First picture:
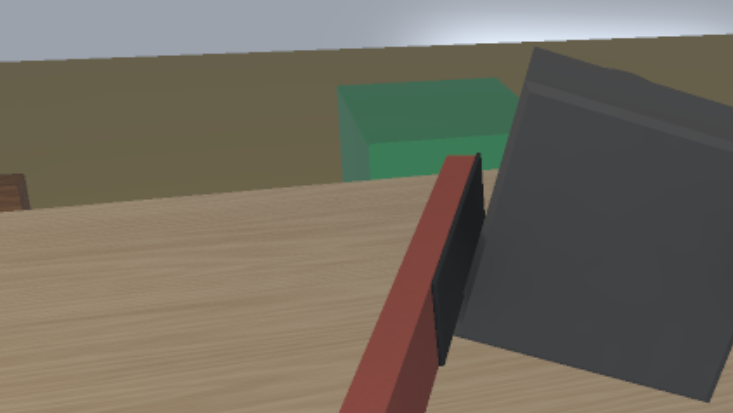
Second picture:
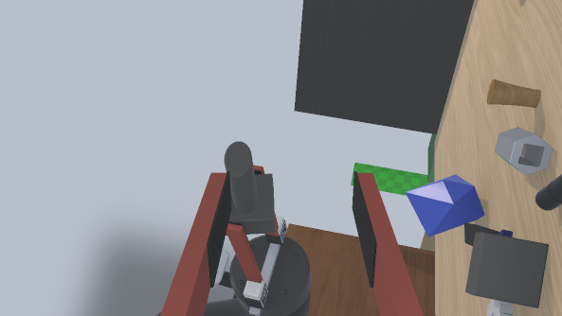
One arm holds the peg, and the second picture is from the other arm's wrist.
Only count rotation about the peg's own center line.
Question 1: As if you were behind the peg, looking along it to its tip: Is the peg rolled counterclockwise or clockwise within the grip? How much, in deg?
Clockwise, 18 deg

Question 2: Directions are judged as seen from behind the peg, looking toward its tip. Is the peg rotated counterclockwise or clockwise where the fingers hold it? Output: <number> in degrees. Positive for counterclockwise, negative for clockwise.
-18

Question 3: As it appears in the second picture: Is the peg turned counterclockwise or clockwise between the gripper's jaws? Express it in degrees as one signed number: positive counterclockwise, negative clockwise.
18

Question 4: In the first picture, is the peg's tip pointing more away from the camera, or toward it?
Away

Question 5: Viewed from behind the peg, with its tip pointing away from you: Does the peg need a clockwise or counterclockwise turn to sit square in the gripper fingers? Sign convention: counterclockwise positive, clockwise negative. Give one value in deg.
18
